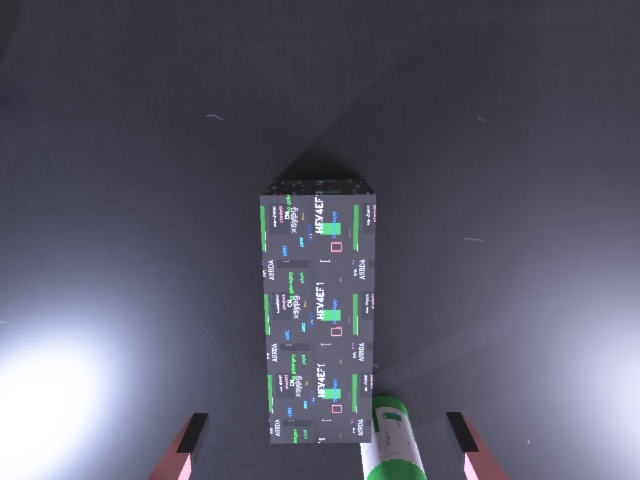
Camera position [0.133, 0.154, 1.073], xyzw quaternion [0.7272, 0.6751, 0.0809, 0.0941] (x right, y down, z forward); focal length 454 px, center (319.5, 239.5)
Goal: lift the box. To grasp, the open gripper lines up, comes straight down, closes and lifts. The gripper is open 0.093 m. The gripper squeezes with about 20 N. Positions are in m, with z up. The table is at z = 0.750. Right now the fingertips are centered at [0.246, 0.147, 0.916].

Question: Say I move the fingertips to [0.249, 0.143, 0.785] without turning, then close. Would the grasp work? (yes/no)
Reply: yes

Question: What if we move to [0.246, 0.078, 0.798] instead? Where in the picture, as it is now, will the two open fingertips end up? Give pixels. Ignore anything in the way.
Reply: [149, 312] and [292, 311]

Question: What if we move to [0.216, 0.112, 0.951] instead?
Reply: [55, 414] and [358, 413]
